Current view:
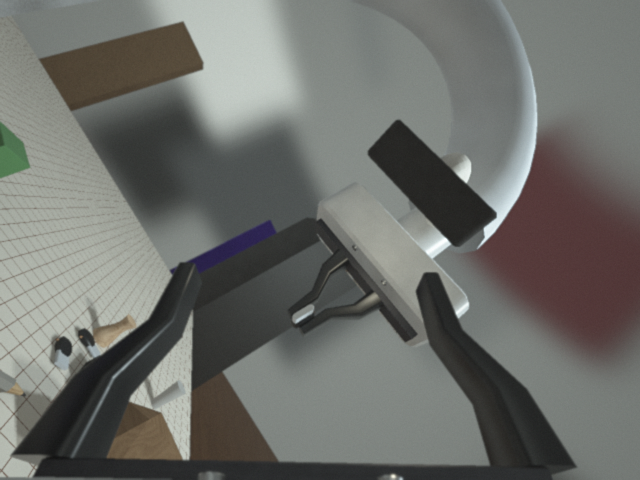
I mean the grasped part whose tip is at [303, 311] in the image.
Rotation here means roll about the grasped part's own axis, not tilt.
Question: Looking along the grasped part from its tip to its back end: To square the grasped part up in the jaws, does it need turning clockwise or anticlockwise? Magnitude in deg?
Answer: anticlockwise, 4°

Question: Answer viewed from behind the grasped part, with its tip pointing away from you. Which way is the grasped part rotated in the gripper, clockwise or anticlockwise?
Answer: anticlockwise

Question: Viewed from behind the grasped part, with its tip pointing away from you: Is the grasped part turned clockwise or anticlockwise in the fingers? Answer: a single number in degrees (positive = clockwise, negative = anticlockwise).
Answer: -4

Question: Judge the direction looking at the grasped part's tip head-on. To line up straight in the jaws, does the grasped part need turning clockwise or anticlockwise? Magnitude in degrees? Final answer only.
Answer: anticlockwise, 4°
